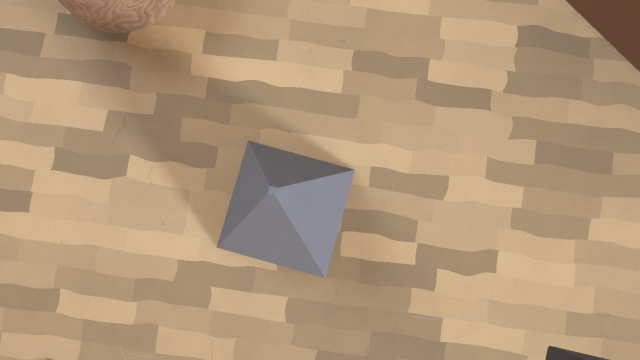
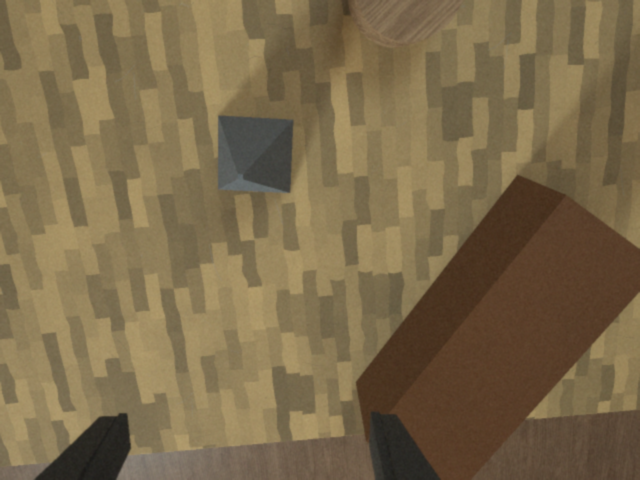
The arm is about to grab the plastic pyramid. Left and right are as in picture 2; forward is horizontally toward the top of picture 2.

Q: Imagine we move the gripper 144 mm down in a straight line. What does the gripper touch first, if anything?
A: Nothing
